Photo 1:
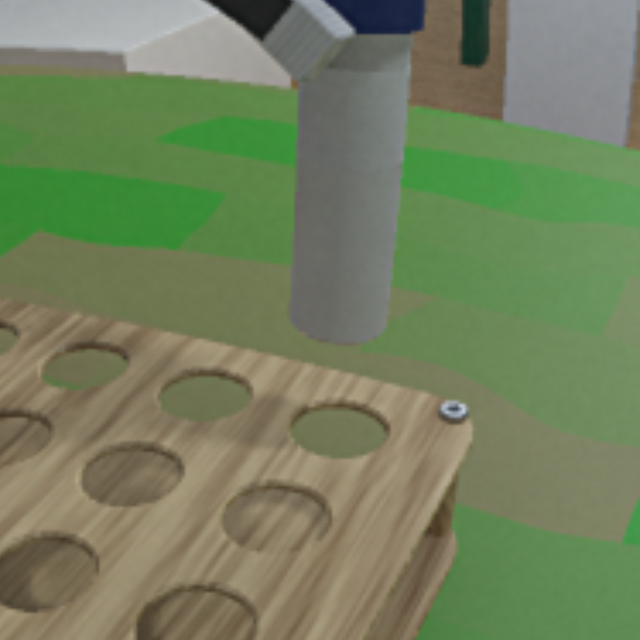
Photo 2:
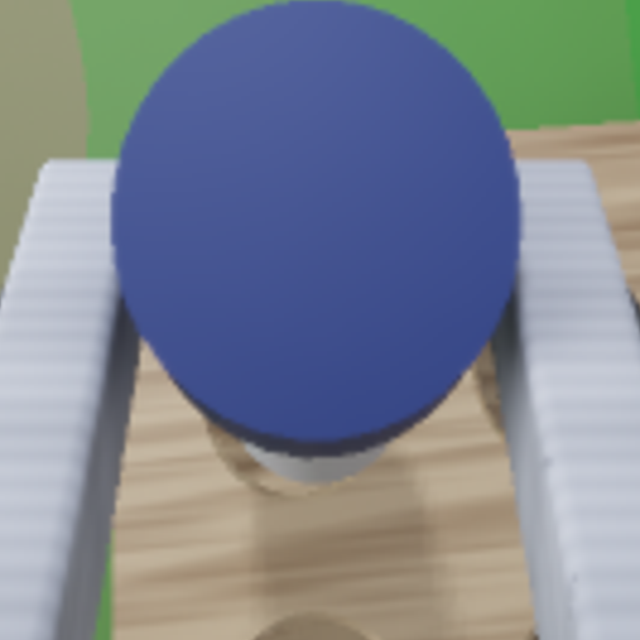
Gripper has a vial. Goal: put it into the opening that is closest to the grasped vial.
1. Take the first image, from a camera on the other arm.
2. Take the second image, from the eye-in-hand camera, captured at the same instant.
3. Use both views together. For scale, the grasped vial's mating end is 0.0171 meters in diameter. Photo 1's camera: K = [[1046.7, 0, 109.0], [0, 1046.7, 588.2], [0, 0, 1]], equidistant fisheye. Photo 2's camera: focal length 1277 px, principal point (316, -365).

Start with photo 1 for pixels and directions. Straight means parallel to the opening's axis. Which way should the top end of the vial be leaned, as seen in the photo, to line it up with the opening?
Left

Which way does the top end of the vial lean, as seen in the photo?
Right

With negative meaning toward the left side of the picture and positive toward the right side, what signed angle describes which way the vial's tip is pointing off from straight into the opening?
-3°

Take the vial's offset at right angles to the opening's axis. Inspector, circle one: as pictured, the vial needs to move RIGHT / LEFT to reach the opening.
Right

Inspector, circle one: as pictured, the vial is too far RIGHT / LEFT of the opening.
Left

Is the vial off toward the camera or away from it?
toward

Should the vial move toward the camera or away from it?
away

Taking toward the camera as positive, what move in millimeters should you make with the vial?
-1 mm
